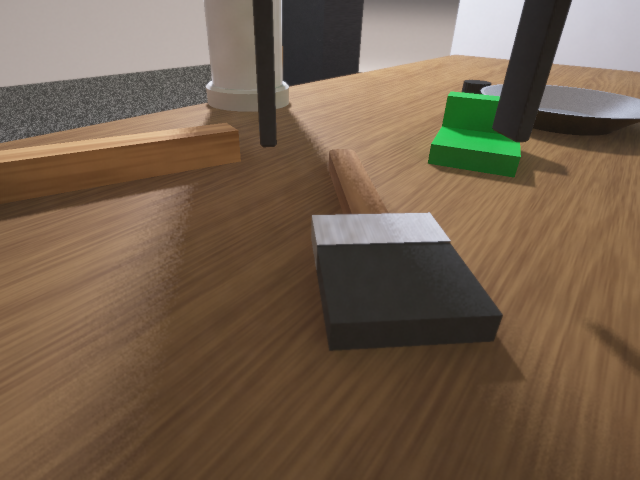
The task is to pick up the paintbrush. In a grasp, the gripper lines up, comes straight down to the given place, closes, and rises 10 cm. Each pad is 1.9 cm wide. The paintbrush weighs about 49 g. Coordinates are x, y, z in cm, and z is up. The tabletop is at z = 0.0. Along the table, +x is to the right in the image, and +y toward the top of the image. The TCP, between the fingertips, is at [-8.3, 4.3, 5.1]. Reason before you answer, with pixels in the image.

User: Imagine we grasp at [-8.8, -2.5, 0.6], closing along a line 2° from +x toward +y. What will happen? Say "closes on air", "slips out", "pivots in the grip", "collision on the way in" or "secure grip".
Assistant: Open fingertips: [242, 341] and [540, 338]
Their height above the table: 0.6 cm
Way in: clear.
The fingers overlap it by 0.6 cm from their tips.
Width at the pads: 5.6 cm
Once gripped, the pads press on it head-on.
Weight: about 49 g
Center of mass: [372, 232], 6.3 cm horizontally from the middle of where it's gripped
The pads can hold that.
Answer: secure grip
